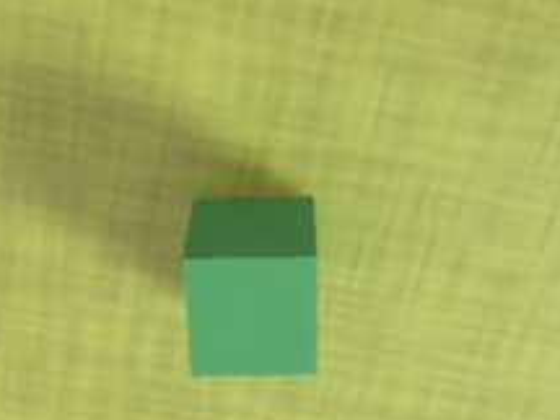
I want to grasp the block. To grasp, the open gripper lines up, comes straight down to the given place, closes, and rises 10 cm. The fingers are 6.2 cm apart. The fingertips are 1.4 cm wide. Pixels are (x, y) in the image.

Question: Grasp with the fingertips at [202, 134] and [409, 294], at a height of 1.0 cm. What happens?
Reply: It slips out as the fingers close.
